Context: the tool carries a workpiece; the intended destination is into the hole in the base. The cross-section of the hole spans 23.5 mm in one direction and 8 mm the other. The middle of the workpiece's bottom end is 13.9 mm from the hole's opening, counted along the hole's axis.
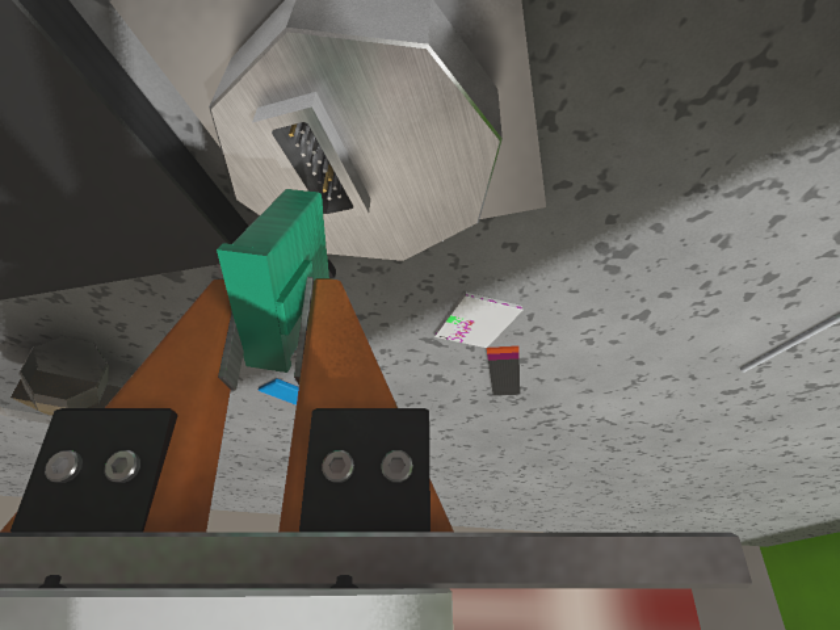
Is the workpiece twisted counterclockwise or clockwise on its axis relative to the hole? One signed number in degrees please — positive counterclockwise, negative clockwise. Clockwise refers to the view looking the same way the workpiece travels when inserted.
-17
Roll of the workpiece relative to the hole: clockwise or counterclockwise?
clockwise
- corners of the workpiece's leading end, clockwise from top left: (284, 187), (321, 191), (330, 290), (298, 285)
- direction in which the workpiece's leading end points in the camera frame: [0.18, -0.60, 0.78]
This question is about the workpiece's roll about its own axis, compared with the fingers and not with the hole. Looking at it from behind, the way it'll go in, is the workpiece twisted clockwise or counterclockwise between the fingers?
clockwise
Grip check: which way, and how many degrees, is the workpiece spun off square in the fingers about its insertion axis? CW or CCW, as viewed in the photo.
CW 2°
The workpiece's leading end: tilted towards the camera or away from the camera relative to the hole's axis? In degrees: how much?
15° away
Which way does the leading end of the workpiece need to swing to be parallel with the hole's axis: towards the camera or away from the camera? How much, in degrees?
15° towards
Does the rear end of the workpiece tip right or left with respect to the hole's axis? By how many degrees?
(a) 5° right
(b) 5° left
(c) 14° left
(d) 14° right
c
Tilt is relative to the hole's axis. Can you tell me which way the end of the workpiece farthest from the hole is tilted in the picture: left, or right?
Left
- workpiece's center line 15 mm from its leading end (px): (280, 282)
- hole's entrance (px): (315, 172)
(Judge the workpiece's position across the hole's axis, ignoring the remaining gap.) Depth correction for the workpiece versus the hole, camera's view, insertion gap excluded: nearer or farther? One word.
nearer
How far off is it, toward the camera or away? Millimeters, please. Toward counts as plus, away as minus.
-6.1 mm
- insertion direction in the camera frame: [0.04, -0.83, 0.55]
